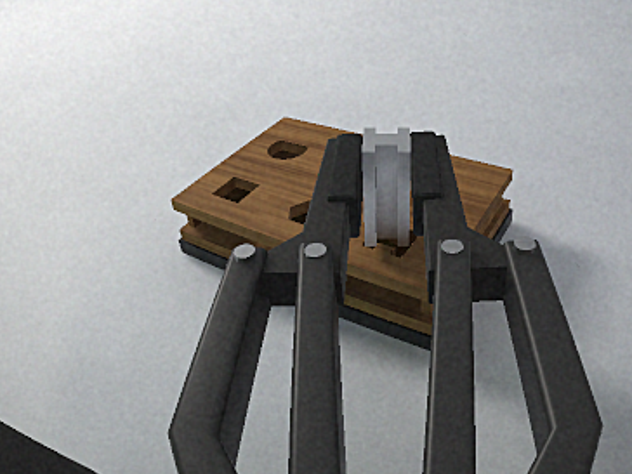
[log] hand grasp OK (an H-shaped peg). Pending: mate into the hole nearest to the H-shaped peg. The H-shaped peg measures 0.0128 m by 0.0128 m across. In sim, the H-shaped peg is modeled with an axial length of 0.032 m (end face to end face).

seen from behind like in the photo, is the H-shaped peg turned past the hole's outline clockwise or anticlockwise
anticlockwise
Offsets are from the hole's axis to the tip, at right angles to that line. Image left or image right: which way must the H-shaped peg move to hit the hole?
Image right
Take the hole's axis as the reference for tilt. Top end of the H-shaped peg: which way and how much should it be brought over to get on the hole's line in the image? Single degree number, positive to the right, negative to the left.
-2°
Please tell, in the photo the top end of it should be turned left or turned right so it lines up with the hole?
left
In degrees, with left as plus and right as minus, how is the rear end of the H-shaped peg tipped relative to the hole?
-2°
